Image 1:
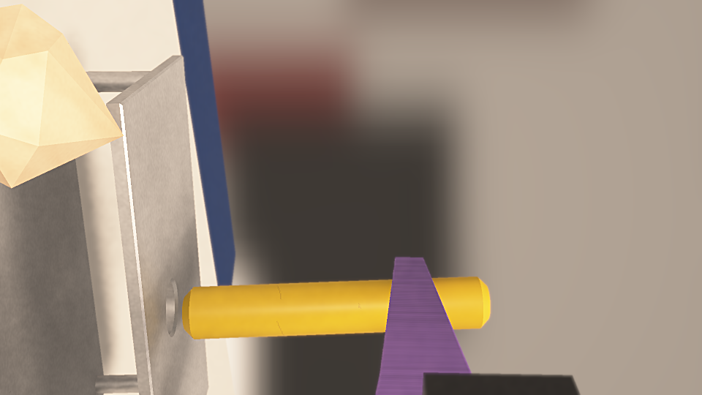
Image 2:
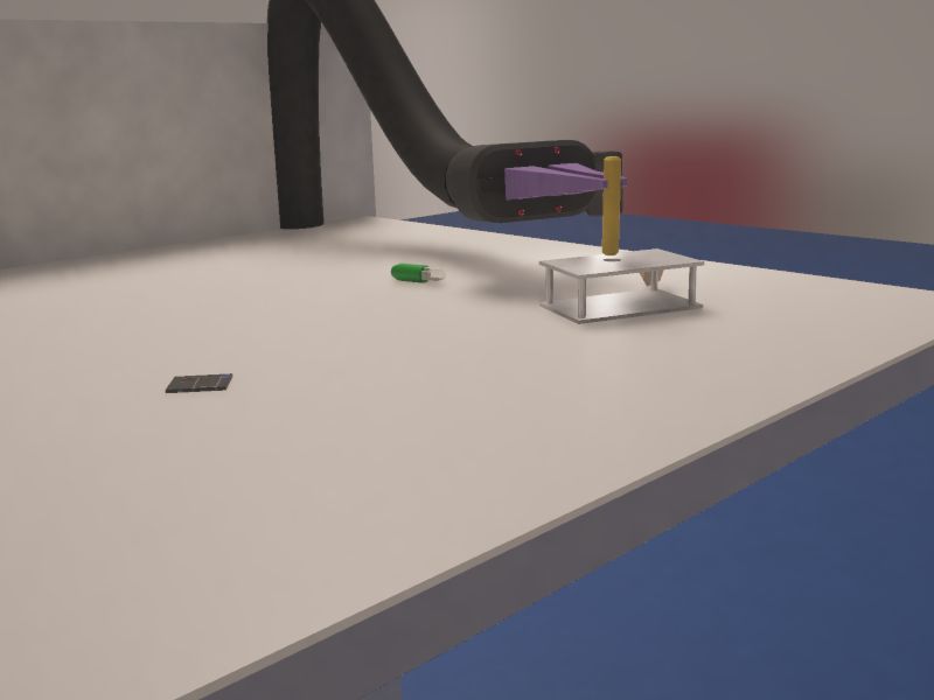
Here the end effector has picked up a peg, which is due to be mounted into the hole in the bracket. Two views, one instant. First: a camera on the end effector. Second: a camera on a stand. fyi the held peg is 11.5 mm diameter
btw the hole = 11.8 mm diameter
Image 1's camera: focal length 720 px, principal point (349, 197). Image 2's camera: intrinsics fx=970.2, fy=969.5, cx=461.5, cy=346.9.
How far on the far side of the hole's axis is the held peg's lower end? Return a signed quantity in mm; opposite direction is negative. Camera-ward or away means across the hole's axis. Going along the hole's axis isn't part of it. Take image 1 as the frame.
-1.3
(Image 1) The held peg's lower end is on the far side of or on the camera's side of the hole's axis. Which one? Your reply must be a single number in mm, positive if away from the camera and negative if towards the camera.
-1.3
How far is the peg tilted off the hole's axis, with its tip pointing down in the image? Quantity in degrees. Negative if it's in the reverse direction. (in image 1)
1.0
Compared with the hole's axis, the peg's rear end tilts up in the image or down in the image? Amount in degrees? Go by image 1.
Up, 1.0°
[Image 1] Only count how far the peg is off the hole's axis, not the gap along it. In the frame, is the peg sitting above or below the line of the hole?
Below
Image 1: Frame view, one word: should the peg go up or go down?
up
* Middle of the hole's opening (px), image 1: (172, 307)
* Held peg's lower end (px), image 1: (185, 313)
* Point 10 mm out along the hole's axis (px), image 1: (217, 306)
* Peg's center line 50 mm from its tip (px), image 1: (411, 304)
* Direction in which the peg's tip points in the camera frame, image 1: [-1.00, 0.03, -0.02]
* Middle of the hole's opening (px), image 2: (612, 260)
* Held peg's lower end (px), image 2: (610, 255)
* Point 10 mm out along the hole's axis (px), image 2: (612, 245)
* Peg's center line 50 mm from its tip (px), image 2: (612, 182)
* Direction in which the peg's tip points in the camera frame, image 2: [0.01, 0.97, 0.25]
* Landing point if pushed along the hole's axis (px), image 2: (610, 259)
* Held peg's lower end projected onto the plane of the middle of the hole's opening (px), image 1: (170, 313)
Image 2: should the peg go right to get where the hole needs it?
yes
